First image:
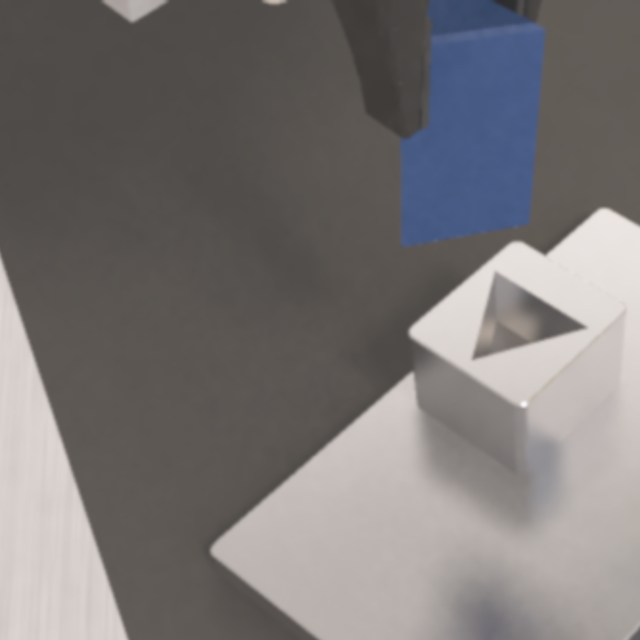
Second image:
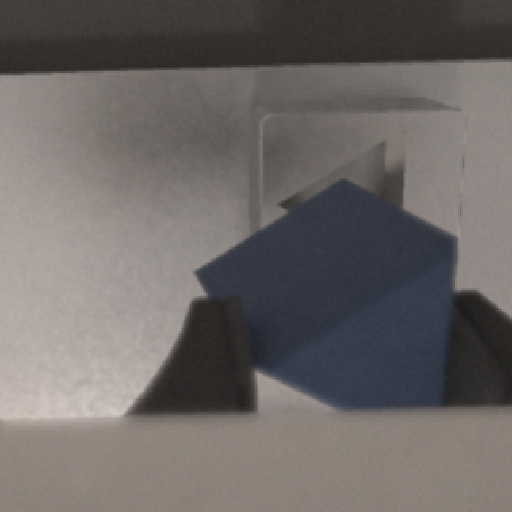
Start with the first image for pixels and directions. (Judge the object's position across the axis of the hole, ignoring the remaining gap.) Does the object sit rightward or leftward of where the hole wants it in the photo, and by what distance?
Leftward, 12 mm
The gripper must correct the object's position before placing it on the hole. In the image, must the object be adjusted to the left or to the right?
To the right
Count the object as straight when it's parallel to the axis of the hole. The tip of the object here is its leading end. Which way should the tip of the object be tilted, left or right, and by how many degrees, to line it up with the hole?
Right, 4 degrees
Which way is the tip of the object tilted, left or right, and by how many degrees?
Left, 4 degrees
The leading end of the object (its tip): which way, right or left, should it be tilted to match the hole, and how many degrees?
Right, 4°
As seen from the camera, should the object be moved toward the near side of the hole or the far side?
far
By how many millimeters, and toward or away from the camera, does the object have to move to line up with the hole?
14 mm away from the camera.
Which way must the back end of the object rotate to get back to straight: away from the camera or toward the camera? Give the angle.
Toward the camera, 5°
